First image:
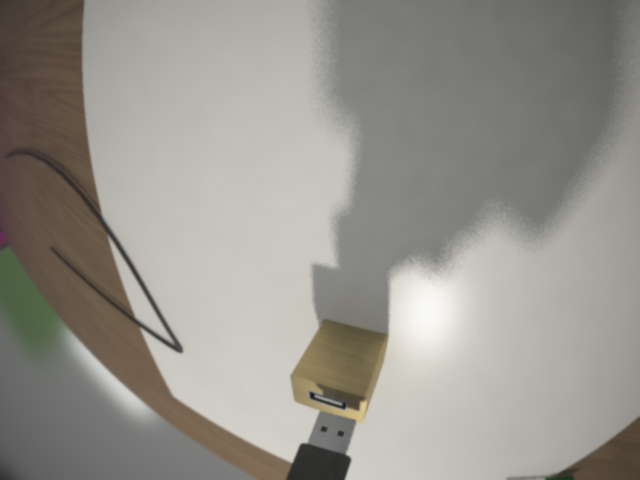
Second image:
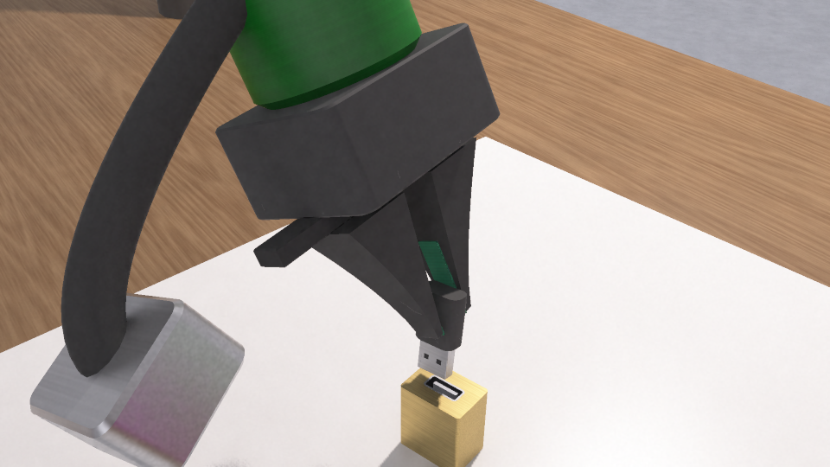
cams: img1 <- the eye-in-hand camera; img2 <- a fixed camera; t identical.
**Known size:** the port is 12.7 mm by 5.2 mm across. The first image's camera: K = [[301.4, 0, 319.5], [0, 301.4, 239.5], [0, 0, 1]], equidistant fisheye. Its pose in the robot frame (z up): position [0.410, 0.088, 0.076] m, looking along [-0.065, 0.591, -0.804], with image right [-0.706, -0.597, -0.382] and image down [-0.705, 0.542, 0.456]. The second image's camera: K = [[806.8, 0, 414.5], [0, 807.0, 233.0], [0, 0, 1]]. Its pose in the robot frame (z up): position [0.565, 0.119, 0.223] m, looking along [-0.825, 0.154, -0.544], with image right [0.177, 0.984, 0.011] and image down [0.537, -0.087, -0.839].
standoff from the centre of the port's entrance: 3.9 mm
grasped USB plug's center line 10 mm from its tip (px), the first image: (328, 445)
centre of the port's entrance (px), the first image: (327, 400)
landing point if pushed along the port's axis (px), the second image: (434, 379)
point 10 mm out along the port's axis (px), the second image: (445, 366)
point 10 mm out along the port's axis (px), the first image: (315, 425)
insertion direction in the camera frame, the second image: [-0.01, 0.84, 0.54]
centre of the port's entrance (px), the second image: (444, 388)
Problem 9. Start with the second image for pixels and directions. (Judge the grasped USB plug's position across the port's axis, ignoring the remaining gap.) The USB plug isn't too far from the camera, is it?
Yes, it is.
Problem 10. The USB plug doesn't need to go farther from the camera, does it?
No, it doesn't.
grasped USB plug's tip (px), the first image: (338, 417)
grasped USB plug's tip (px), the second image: (434, 370)
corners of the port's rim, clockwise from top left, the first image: (309, 390), (346, 402), (345, 410), (309, 398)
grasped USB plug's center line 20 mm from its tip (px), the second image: (440, 319)
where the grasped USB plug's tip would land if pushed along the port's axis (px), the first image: (342, 407)
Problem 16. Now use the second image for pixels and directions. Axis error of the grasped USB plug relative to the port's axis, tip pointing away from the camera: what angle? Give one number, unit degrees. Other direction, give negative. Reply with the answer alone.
-11
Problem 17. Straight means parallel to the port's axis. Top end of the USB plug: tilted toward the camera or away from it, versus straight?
Away
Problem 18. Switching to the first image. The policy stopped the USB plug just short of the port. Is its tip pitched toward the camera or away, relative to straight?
Its tip is pitched toward the camera.
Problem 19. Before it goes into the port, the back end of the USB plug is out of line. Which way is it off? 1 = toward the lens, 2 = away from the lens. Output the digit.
2
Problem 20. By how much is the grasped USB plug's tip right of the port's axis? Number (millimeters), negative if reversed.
+5.4
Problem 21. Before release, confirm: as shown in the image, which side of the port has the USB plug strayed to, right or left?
Right
